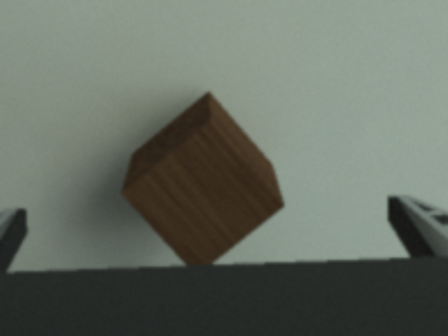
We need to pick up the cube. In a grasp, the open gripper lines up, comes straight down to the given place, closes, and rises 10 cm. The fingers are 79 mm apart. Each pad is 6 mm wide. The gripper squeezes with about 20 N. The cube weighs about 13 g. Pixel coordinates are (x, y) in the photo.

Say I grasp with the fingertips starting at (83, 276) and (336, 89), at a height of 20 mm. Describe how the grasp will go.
It's held firmly, and lifts cleanly.
